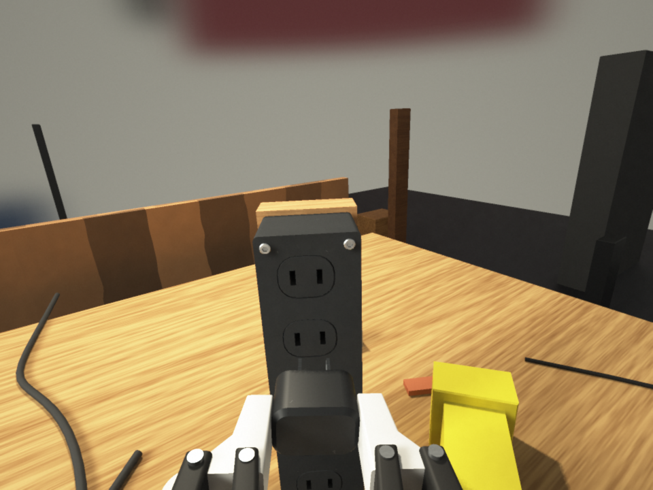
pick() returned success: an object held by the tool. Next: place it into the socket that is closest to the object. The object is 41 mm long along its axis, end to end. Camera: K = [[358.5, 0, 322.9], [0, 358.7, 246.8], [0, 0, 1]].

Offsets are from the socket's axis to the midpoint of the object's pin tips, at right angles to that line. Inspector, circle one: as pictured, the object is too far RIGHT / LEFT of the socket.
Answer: Right

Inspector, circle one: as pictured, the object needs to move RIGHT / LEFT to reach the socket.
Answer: Left

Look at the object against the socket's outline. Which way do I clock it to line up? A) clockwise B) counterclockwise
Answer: B

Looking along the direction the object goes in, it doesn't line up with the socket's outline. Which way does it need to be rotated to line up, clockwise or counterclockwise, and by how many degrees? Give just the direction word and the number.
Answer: counterclockwise 4

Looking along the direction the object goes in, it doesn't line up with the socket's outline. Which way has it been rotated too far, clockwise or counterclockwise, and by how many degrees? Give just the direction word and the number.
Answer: clockwise 4

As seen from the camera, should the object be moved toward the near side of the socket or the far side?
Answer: near

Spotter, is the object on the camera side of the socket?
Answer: No
